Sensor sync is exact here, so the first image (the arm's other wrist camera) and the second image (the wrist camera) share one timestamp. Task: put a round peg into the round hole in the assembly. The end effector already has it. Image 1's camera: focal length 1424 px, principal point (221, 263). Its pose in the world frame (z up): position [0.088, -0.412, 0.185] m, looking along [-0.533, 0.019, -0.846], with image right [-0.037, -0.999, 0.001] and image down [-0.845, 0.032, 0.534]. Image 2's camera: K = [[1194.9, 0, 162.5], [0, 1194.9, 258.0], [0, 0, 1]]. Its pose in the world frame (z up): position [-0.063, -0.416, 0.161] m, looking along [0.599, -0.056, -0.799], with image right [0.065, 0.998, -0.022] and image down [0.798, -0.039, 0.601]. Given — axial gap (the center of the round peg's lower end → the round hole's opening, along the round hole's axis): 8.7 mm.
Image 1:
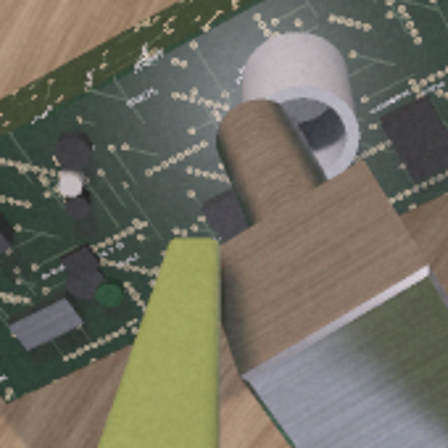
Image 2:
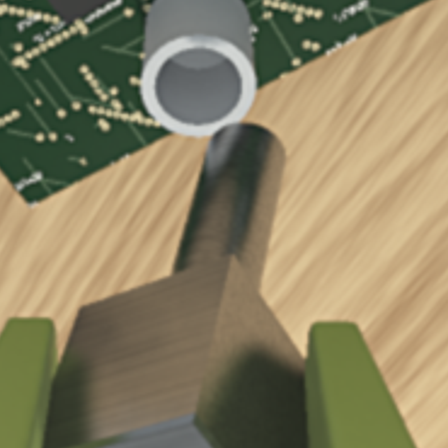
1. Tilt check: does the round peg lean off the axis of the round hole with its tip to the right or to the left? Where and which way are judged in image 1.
left

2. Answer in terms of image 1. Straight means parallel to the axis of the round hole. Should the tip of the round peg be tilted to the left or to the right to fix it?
The tip should be tilted to the right.

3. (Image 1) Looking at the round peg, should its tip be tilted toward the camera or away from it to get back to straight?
toward

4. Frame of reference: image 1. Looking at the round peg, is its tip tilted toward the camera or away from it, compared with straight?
away

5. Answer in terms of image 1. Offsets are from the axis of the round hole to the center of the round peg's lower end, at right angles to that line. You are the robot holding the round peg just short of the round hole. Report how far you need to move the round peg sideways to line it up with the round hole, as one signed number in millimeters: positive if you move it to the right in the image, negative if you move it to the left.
+5.2 mm

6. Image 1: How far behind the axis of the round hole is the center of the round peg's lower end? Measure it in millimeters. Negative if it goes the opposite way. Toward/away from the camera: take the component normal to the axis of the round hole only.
-5.0

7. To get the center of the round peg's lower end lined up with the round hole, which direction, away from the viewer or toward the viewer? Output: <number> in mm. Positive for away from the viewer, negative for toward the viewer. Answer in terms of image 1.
5.0

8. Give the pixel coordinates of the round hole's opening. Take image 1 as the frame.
(301, 138)

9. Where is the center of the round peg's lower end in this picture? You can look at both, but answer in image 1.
(257, 138)

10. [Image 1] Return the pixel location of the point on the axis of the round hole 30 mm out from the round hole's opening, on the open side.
(315, 271)

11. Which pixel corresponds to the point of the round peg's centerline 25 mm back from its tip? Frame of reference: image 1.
(306, 239)

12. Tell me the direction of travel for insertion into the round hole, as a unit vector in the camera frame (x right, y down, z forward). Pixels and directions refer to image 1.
[0.00, -0.53, 0.85]

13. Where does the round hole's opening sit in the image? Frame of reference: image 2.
(198, 87)

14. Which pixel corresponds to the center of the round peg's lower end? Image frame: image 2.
(246, 155)

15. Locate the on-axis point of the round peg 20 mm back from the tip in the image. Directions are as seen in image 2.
(219, 263)

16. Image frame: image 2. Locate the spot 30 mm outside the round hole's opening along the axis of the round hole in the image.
(199, 229)

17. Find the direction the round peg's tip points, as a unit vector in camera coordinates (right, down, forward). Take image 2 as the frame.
[0.19, -0.63, 0.75]

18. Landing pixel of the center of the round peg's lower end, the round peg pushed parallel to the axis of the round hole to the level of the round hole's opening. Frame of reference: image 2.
(243, 118)

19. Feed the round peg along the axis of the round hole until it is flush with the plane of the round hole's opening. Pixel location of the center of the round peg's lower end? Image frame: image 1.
(255, 104)
